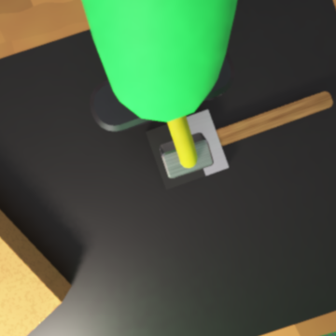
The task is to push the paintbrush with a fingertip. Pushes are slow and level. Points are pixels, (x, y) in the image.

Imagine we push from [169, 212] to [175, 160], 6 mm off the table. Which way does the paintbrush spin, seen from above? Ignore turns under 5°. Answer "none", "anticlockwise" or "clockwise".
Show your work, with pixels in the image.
In the image, it goes mostly up.
The center of mass is at [217, 138].
The push's line passes left of the center of mass.
Pushing up, left of the center of mass, turns it clockwise.
Answer: clockwise
